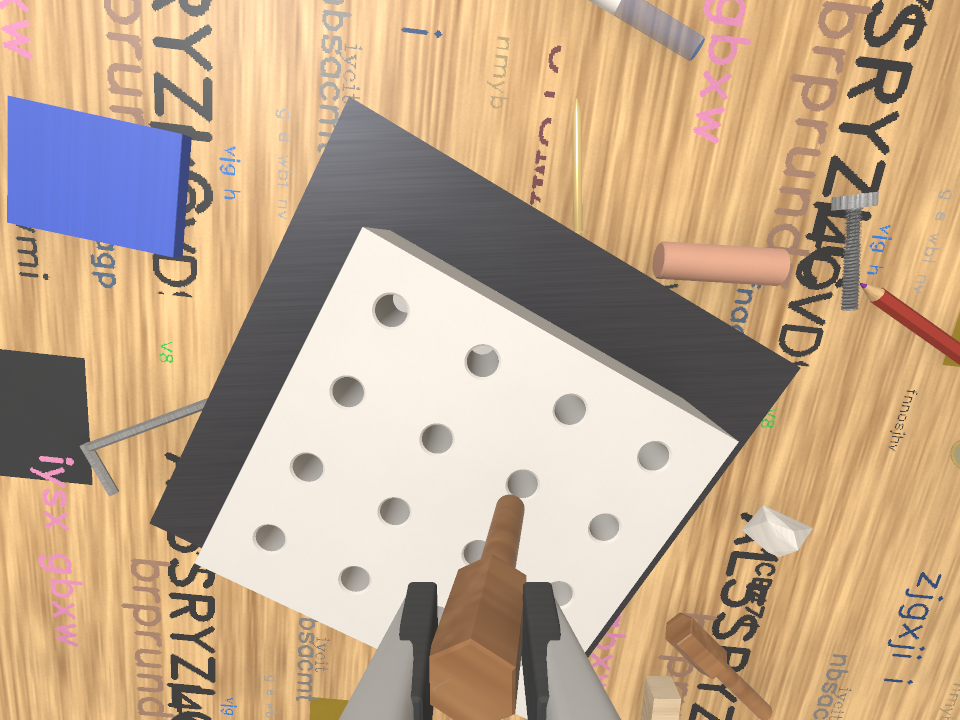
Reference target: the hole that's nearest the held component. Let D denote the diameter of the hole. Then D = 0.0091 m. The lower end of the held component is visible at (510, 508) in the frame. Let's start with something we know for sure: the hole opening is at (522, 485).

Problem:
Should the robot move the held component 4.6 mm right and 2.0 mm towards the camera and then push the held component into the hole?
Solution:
Not yet. Swing the held component's tail end 8° right and 6° away from the camera, pivoting on its leading end. Then make that move, and guide it straight in.

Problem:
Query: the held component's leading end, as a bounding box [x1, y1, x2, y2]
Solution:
[496, 494, 524, 521]

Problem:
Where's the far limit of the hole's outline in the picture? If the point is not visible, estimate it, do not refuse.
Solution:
(524, 499)

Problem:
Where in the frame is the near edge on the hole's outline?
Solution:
(520, 471)

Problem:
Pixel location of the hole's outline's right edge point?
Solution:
(537, 483)

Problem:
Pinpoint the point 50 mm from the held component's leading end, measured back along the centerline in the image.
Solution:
(484, 621)

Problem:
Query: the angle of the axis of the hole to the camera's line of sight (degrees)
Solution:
27°

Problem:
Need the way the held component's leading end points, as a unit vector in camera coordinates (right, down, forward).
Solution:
[0.15, -0.14, 0.98]

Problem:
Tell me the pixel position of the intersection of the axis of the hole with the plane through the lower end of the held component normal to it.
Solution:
(525, 499)

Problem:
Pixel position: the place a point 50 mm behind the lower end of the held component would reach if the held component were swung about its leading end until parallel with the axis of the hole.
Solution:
(525, 643)

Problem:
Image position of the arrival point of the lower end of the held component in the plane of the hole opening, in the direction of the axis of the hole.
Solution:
(508, 493)
